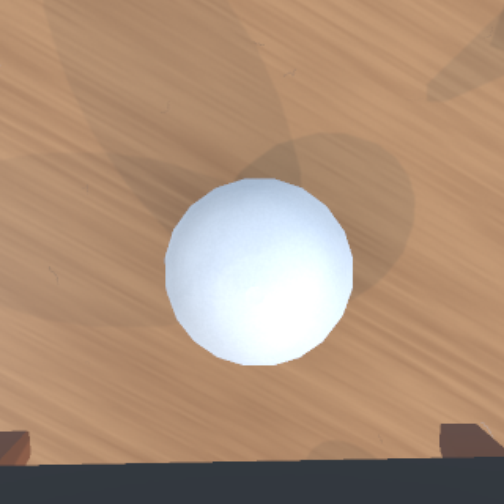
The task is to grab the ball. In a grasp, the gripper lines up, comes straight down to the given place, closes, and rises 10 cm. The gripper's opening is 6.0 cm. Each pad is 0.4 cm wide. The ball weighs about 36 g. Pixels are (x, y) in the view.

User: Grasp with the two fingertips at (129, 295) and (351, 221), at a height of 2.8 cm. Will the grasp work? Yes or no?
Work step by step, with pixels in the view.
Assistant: Way in: clear.
The fingers overlap it by 2.0 cm from their tips.
Width at the pads: 4.6 cm
Once gripped, the pads press on it about 20° from head-on.
Weight: about 36 g
Center of mass: (259, 271), 0.6 cm horizontally from the middle of where it's gripped
The pads can hold that.
Answer: Yes
